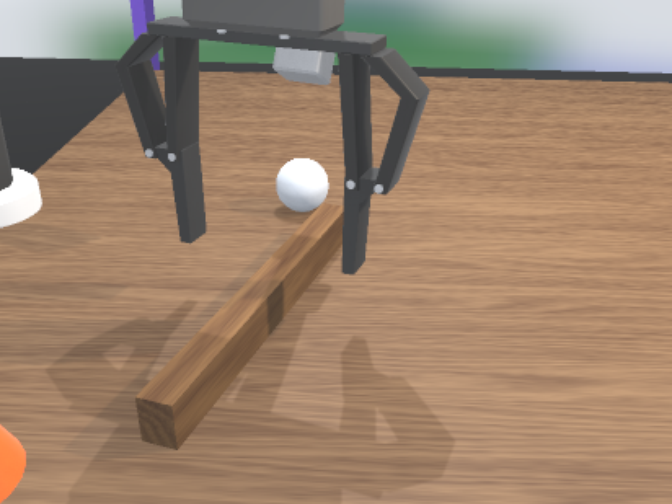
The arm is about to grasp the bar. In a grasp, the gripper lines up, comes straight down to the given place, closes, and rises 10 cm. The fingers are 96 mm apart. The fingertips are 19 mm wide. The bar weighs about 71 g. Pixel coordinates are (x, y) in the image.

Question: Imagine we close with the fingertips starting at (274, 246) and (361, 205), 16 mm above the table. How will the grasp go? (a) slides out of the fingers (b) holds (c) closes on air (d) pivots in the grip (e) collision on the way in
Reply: a
